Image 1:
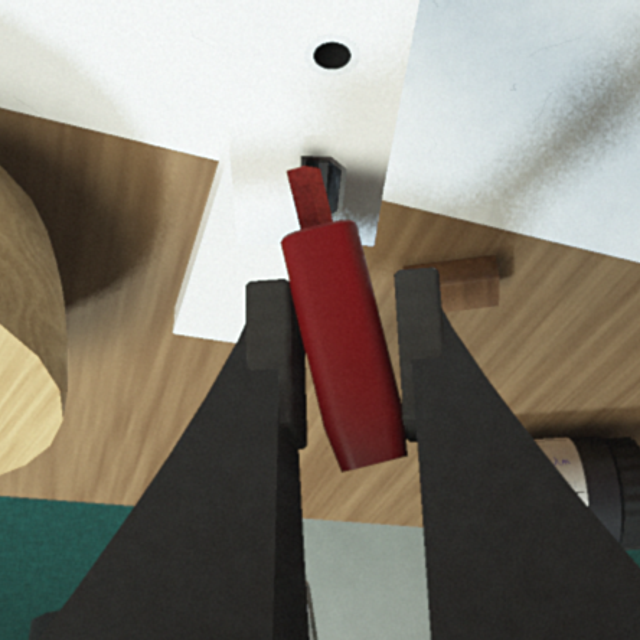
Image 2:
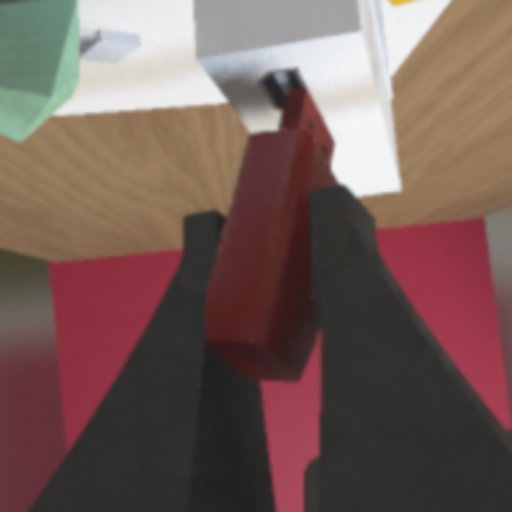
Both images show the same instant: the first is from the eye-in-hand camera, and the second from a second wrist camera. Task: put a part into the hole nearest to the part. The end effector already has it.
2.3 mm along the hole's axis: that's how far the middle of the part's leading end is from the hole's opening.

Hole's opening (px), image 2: (286, 92)
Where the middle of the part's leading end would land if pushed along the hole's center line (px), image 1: (306, 169)
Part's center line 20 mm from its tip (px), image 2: (284, 228)
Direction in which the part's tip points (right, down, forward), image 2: [0.18, -0.89, 0.41]

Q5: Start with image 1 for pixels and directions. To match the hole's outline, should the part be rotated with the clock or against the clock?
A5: with
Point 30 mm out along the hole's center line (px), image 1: (328, 376)
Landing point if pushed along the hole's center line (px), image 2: (308, 102)
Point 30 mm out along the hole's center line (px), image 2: (303, 288)

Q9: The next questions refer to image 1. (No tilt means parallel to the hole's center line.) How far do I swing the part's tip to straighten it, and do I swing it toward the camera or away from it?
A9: 17°, away from the camera

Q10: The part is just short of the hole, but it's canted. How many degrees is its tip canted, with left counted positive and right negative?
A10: +12°

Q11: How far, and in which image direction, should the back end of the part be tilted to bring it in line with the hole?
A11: 12° to the left
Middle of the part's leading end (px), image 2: (309, 116)
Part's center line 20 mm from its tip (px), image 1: (340, 318)
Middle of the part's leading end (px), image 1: (307, 182)

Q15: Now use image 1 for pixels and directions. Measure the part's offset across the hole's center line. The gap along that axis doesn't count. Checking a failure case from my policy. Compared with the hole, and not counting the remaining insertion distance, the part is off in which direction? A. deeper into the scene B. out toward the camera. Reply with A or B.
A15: B
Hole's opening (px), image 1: (322, 190)
